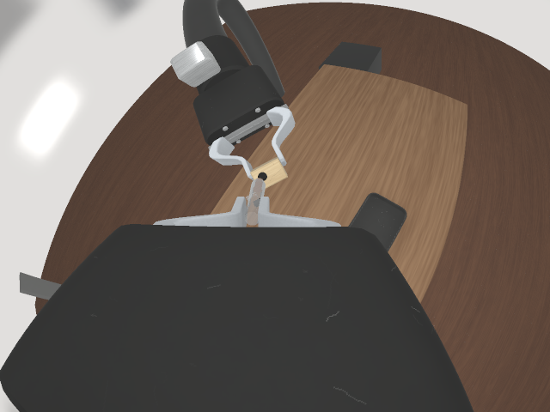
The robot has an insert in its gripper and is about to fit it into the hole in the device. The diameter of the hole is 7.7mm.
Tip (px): [258, 182]
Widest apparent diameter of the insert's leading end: 10 px
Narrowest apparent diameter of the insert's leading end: 10 px
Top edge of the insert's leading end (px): [258, 177]
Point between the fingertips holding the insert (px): [253, 209]
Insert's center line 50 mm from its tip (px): [254, 207]
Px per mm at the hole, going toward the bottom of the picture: 1.2

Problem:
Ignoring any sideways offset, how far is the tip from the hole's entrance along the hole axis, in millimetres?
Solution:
Unclear from nearly end-on: probably 15 to 34 mm. A side view would settle it.
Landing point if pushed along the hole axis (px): [260, 176]

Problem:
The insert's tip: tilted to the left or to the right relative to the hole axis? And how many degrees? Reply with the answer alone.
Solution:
Left, 1 deg

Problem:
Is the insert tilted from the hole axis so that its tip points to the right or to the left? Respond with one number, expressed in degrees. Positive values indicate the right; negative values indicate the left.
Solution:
-1

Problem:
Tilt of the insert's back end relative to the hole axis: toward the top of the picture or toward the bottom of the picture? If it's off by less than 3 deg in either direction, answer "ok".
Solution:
ok

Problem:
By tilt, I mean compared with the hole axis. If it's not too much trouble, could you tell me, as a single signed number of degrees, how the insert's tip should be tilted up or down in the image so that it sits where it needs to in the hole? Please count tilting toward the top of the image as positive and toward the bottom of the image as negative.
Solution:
-2°

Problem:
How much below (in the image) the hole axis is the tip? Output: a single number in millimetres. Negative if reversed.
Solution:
0.2

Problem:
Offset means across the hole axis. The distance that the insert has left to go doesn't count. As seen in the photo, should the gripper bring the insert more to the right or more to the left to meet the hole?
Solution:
It should bring it more to the right.

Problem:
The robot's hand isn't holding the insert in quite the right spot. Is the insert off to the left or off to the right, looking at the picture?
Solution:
It's off to the left.
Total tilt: 2 deg
